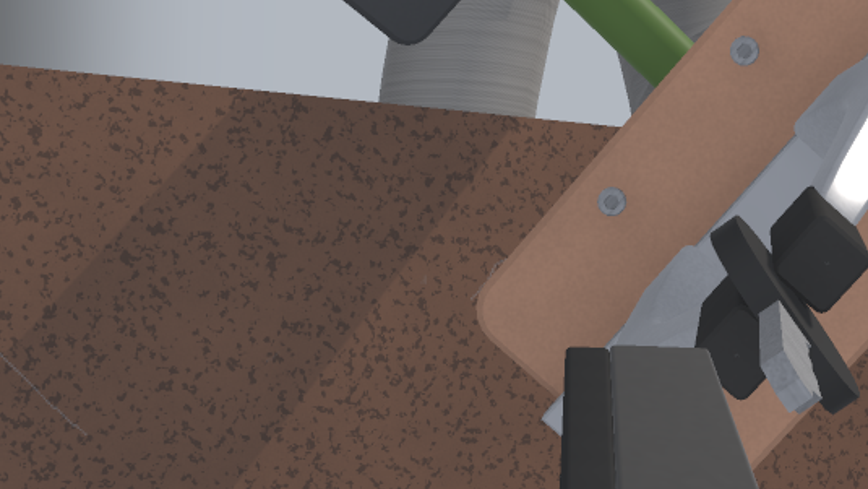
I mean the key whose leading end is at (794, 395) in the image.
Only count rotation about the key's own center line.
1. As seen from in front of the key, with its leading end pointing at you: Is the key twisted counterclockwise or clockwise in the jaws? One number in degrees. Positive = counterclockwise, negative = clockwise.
-13
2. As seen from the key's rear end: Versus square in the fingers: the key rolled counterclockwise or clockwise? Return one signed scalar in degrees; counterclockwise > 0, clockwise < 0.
13
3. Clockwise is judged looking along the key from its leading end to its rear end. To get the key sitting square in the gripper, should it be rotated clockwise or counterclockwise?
Counterclockwise
